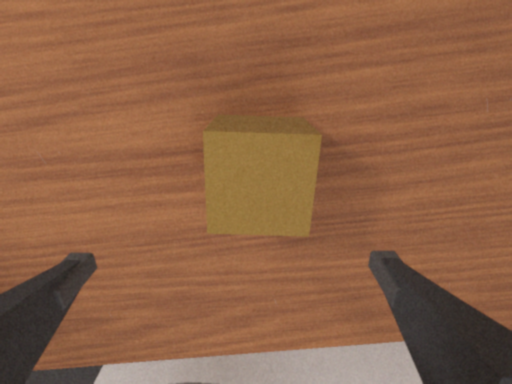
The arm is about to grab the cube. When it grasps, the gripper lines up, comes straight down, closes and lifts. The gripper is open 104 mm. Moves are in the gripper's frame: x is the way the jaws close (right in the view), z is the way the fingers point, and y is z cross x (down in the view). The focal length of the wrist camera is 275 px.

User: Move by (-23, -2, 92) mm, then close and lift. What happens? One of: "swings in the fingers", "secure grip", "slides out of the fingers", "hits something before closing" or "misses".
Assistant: hits something before closing

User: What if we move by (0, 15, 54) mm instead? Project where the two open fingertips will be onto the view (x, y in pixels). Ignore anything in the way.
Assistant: (151, 224) and (330, 222)

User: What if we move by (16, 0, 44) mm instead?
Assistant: (171, 208) and (367, 206)

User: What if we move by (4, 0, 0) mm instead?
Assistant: (107, 260) and (379, 258)
